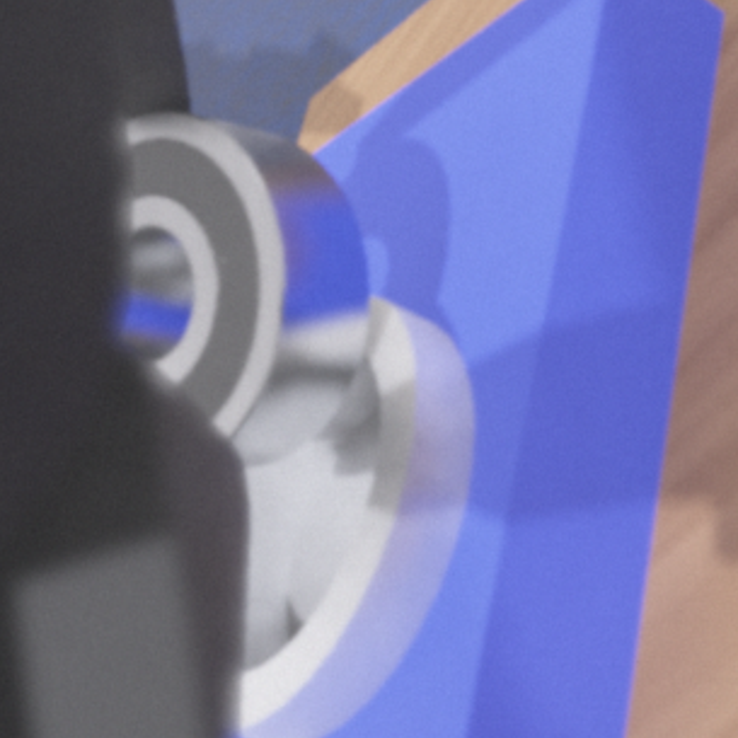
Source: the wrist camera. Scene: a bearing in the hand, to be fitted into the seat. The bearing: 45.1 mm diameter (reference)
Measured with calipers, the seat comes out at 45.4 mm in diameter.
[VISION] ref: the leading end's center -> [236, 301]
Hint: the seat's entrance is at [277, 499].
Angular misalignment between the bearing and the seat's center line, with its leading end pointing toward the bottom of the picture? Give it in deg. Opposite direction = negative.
-17
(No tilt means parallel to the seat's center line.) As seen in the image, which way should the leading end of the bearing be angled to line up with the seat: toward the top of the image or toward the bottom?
bottom
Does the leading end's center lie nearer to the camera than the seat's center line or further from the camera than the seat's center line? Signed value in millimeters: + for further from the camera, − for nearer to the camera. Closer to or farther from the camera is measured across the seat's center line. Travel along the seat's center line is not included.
+9
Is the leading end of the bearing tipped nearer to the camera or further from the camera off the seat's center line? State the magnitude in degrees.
Further, 28 degrees
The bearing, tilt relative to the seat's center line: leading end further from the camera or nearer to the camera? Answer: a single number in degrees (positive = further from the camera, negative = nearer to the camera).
+28
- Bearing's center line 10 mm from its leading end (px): [182, 297]
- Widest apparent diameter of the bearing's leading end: 335 px
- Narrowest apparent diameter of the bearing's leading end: 240 px
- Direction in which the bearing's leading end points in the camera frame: [0.63, -0.01, 0.77]
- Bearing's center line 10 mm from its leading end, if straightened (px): [171, 270]
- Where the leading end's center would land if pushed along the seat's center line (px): [317, 339]
